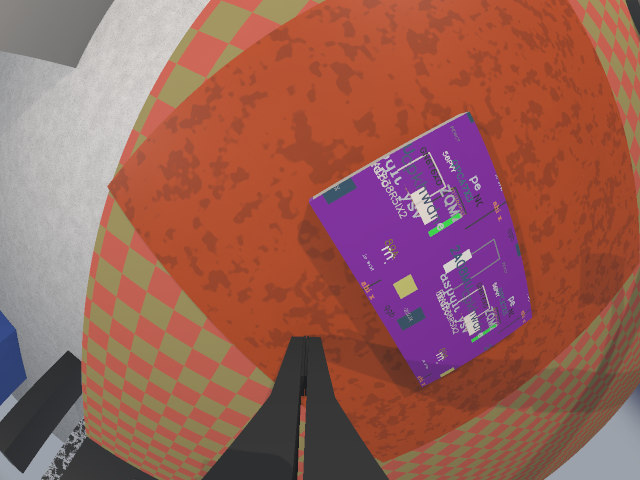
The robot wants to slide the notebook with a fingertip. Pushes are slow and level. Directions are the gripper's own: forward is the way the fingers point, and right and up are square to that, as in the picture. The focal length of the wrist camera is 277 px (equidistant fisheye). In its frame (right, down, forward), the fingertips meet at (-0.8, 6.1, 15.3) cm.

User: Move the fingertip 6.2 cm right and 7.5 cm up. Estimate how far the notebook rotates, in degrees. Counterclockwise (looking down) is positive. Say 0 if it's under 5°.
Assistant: -33
